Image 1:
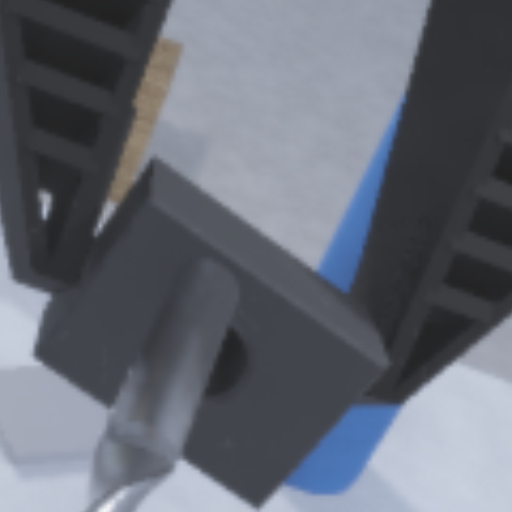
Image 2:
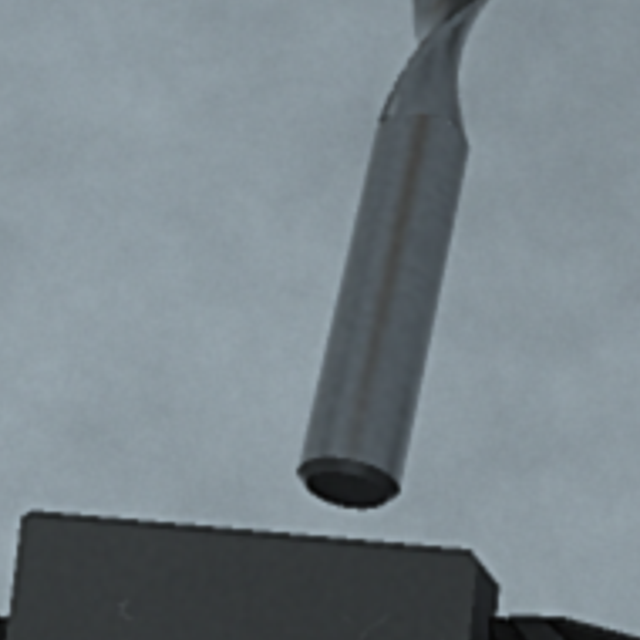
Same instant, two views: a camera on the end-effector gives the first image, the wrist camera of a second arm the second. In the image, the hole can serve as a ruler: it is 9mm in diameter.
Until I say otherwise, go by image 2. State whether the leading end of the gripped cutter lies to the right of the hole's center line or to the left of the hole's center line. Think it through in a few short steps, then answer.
Leading end at (346, 491), hole at (280, 546)
Gap along the axis ≈ 3.5 mm
Pushed straight in, it lands at (340, 541)
Its miss has a component of 59.7 px to the right
Scale that way ≈ 14.16 px/mm
Offset = 59.7 / 14.16 = 4.2 mm
Answer: Right
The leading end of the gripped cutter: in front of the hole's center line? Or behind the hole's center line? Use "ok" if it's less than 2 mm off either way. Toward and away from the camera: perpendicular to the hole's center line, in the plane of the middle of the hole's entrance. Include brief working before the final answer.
Image 2: leading end at (346, 491), hole at (280, 546)
Image 1: leading end at (205, 287), hole at (204, 361)
Let g be the gap along the axis, d the offset away from image 2's camera, and s the offset to the right in image 2
s ≈ 4.2 mm
In image 2 it looks 4.2 mm out along the axis: 1.0 g - 0.09 d = 4.2
In image 1 it looks -7.5 mm out along the axis: 0.36 g + 0.82 d - 0.44 s = -7.5
Solving: g = 3.4 mm, d = -8.4 mm
Answer: In front
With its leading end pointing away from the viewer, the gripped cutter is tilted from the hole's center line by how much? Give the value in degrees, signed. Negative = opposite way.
-17
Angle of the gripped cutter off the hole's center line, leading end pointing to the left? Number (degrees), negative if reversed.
6
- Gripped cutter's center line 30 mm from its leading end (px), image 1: (133, 463)
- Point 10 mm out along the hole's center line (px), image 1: (206, 397)
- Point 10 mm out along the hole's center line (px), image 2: (294, 412)
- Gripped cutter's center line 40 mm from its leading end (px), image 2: (447, 25)
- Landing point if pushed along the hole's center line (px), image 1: (204, 276)
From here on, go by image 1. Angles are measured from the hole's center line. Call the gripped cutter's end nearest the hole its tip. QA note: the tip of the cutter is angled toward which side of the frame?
Right
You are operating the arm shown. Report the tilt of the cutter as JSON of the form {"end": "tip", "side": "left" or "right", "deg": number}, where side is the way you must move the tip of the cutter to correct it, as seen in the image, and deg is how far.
{"end": "tip", "side": "left", "deg": 13}
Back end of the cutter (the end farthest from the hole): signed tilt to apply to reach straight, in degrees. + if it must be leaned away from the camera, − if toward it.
-12°
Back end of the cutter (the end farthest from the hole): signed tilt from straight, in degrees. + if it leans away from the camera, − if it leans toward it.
12°
